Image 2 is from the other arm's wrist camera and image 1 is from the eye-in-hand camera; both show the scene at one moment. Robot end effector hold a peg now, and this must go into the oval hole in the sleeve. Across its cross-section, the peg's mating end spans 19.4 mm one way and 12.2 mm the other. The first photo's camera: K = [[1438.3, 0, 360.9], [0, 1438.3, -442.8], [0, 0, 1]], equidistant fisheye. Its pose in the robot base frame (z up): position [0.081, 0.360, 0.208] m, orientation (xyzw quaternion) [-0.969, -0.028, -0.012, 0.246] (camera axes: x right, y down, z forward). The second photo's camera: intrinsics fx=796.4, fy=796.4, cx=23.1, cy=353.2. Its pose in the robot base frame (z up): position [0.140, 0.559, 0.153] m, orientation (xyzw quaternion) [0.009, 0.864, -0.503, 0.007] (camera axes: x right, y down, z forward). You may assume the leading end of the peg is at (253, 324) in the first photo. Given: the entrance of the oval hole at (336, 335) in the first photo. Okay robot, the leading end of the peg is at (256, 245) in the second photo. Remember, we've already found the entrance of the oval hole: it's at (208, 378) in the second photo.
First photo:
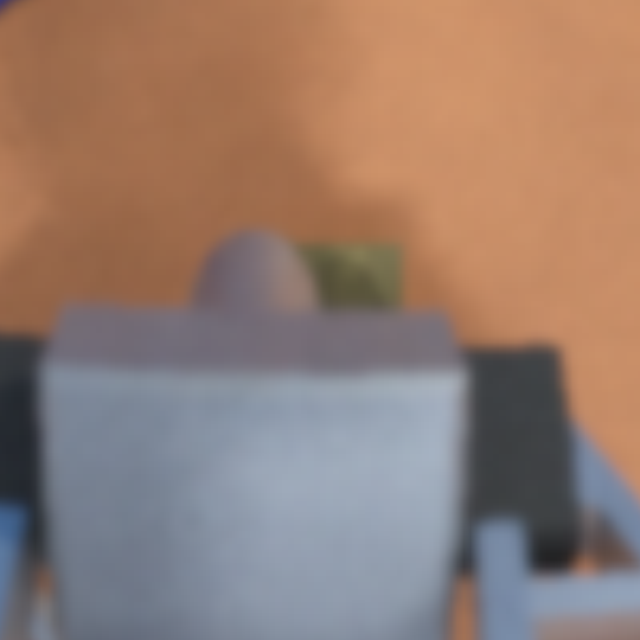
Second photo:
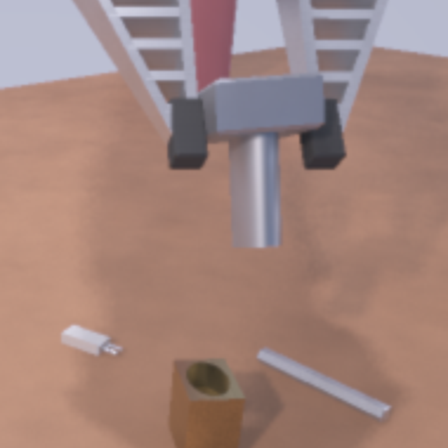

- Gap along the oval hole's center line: 43.9 mm
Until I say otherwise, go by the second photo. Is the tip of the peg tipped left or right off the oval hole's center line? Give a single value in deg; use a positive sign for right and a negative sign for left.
8.5
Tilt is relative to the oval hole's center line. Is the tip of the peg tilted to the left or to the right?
The tip is tilted to the right.
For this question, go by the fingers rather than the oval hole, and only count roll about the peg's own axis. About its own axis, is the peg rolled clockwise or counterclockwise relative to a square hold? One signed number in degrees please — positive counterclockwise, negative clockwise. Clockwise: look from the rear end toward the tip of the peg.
-1.5
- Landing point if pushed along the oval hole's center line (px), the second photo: (238, 382)
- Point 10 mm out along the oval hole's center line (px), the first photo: (337, 338)
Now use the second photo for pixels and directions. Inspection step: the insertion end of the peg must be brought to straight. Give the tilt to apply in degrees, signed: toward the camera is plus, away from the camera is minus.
-18.7°
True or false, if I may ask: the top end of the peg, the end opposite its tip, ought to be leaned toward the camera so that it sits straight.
True
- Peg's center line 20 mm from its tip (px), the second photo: (254, 171)
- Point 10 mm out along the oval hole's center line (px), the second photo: (211, 349)
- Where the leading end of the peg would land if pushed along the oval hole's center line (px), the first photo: (266, 311)
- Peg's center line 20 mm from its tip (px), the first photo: (253, 415)
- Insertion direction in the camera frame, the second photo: [0.02, 0.87, 0.49]
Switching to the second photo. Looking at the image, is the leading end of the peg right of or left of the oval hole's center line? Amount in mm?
9.0 mm right
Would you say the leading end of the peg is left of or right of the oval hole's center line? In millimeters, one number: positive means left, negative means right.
-9.0
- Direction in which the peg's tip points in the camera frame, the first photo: [-0.07, 0.14, 0.99]
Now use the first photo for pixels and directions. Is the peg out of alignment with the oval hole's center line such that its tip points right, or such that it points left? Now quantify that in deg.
2.1 degrees left
